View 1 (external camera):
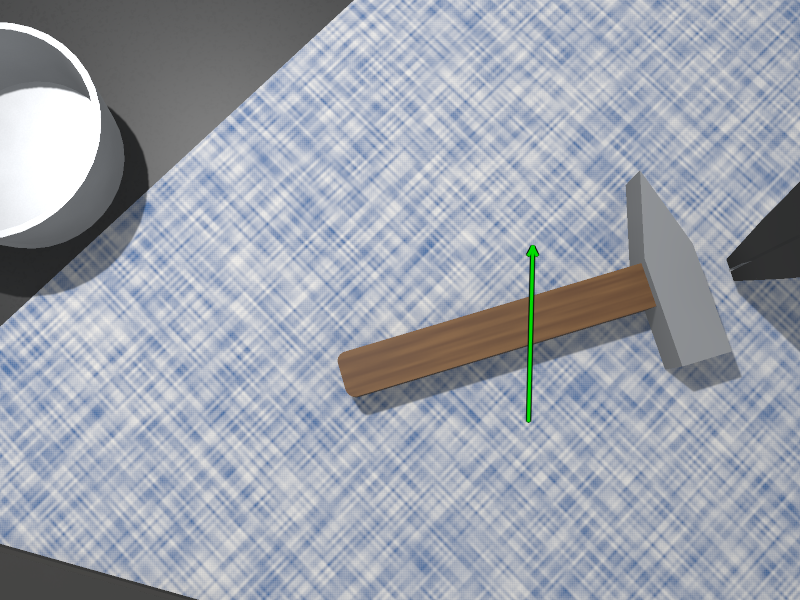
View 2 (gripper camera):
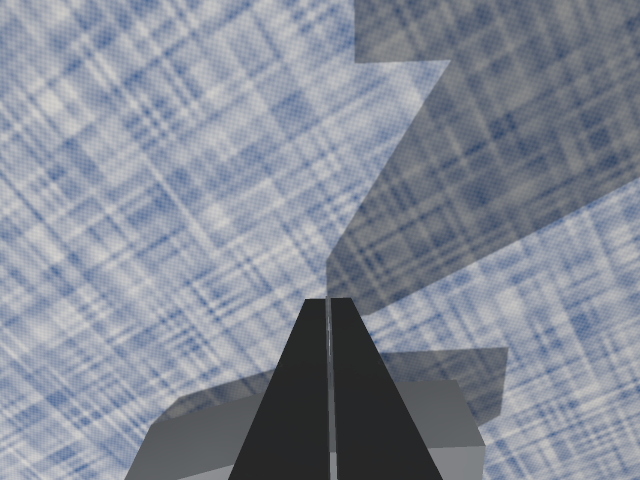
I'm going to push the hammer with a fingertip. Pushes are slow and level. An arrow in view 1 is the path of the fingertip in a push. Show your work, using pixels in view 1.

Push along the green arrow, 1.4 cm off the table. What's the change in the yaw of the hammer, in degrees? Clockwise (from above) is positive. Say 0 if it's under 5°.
Center of mass: [653, 290]
Path: [528, 420] to [532, 247]
Looking along the push, its line passes 6.4 cm left of the center of mass.
Pushing on the left turns it clockwise.
Answer: 42
